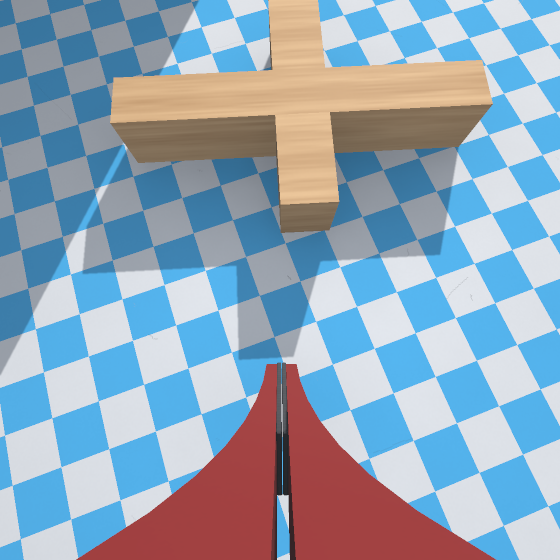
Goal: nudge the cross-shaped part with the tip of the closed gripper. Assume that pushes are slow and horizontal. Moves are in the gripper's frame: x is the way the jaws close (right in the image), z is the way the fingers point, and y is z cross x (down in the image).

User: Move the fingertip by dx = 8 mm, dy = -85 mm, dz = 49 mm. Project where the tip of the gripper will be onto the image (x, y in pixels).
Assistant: (299, 111)

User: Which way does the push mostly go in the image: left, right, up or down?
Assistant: up

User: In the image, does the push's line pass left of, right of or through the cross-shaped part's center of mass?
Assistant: Through it

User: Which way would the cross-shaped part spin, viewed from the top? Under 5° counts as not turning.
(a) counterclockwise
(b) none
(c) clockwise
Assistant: b

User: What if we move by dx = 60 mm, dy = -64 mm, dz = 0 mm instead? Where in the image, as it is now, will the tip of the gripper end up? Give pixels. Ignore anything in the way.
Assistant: (518, 160)
